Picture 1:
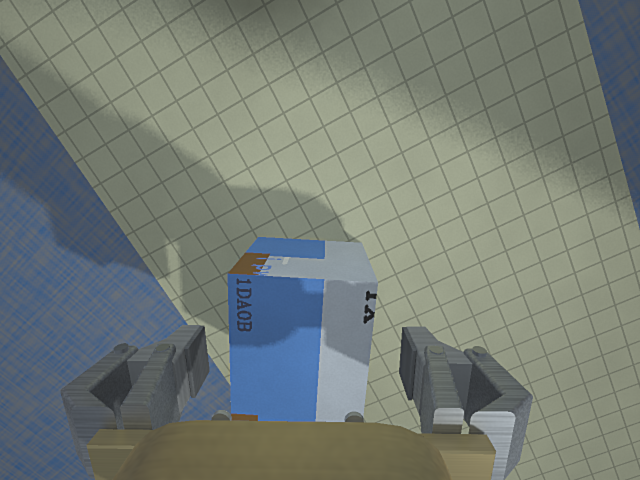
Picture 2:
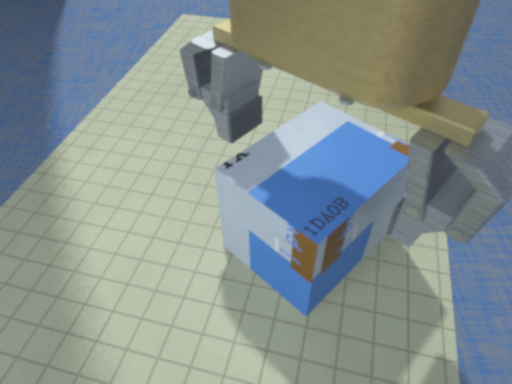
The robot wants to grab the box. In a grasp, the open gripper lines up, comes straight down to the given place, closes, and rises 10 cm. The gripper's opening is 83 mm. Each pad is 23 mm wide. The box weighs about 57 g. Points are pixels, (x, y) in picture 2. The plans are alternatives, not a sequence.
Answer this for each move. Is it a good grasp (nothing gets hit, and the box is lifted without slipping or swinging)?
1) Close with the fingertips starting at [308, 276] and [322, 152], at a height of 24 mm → No
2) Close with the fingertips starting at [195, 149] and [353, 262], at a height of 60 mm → No
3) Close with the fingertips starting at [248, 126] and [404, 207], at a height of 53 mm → Yes
